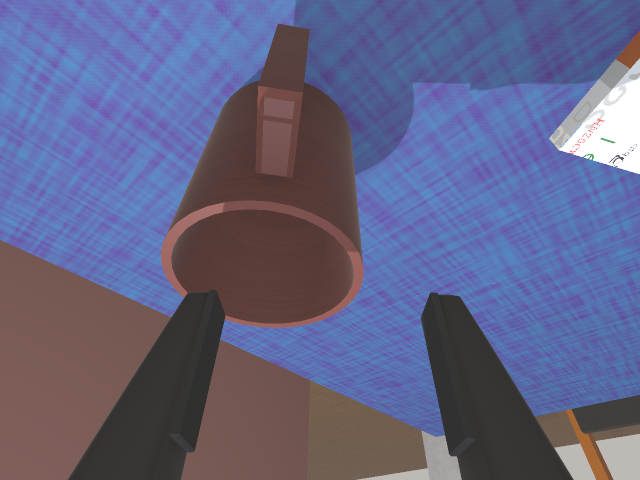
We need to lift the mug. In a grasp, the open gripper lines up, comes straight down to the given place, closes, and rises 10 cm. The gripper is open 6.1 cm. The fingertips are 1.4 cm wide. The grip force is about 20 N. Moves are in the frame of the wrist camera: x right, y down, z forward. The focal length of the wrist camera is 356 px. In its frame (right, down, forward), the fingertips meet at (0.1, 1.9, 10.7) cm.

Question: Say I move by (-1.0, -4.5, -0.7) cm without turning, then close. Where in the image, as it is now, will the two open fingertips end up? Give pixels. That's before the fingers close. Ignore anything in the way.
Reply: (179, 146) and (396, 147)

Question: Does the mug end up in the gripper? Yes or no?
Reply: No

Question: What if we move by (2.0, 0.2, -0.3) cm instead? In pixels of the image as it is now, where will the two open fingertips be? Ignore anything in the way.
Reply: (285, 310) and (494, 312)

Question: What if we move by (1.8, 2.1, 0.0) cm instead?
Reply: (281, 371) and (484, 374)

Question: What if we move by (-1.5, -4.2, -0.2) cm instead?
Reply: (170, 160) and (377, 161)

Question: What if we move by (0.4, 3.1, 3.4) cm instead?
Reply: (254, 365) and (408, 367)

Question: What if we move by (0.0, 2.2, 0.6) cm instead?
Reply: (226, 368) and (419, 371)

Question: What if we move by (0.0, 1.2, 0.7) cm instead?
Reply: (227, 336) and (418, 338)

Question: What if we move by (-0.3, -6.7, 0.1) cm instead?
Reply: (211, 83) and (412, 84)

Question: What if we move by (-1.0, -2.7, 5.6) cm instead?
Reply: (232, 223) and (366, 224)
